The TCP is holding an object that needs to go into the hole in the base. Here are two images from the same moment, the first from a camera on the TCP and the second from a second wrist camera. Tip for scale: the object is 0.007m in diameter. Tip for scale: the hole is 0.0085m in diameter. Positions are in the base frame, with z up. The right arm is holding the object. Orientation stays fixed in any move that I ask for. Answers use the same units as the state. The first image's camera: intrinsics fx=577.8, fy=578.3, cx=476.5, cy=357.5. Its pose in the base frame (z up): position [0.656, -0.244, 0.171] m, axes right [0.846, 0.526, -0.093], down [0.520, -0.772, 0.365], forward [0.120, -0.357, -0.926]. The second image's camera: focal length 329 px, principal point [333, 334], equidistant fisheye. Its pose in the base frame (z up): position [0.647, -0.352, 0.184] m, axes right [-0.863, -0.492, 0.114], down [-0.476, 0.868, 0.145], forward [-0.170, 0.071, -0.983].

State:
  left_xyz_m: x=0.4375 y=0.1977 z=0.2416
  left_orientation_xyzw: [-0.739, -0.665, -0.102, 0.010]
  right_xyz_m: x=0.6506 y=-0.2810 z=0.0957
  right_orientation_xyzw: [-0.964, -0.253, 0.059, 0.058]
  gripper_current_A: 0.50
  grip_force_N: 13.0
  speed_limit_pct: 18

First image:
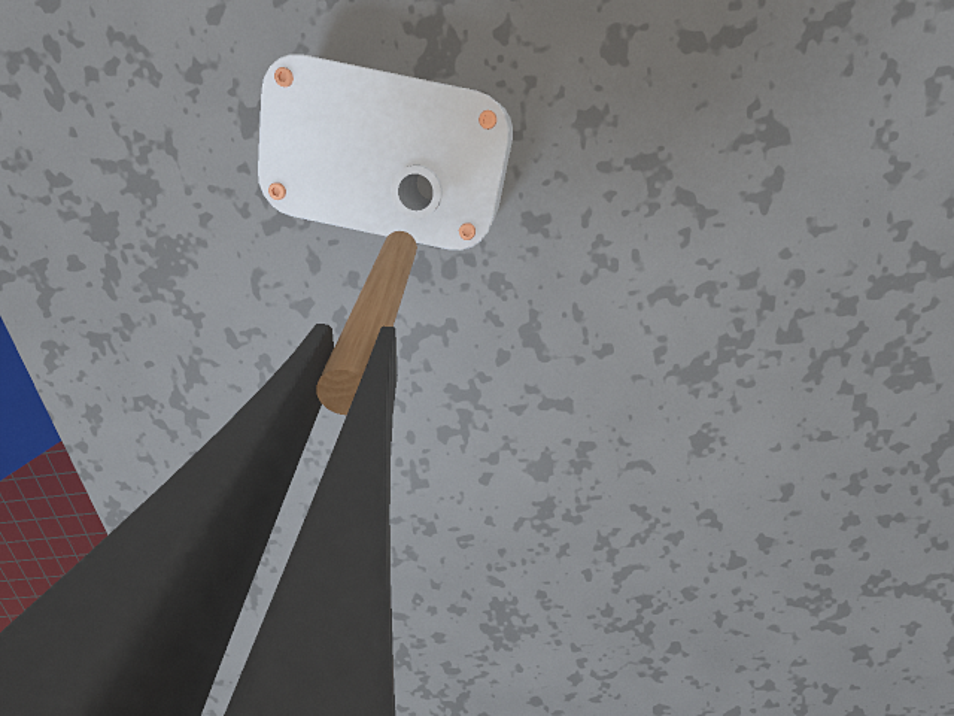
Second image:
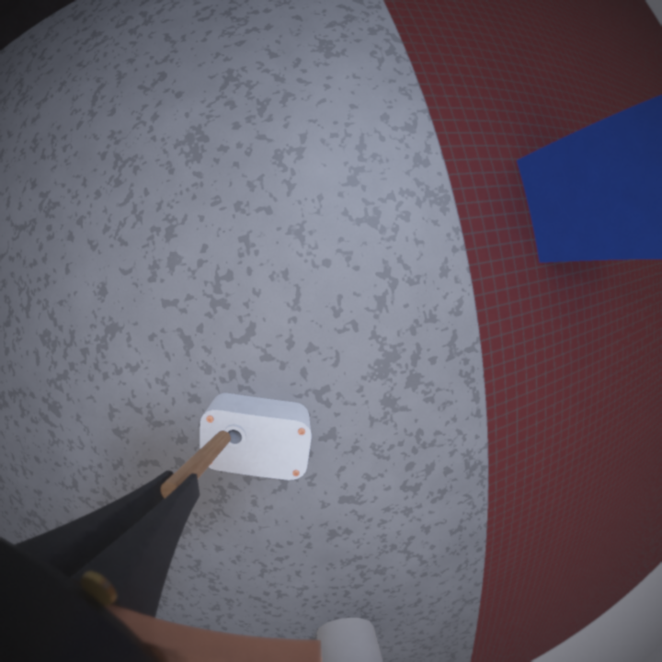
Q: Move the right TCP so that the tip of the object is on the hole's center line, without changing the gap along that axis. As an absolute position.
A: x=0.6455 y=-0.2733 z=0.0957

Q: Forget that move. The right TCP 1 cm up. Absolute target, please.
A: x=0.6506 y=-0.2810 z=0.1057
